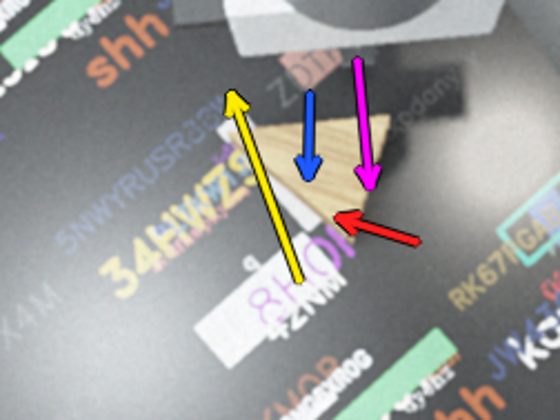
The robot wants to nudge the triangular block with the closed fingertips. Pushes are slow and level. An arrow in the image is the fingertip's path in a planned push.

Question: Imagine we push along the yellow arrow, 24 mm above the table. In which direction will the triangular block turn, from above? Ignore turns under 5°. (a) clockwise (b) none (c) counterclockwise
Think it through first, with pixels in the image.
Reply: The push goes from [299, 280] to [231, 94].
In the image, it goes mostly up.
The center of mass is at [322, 167].
The push's line passes left of the center of mass.
Pushing up, left of the center of mass, turns it clockwise.
Answer: a
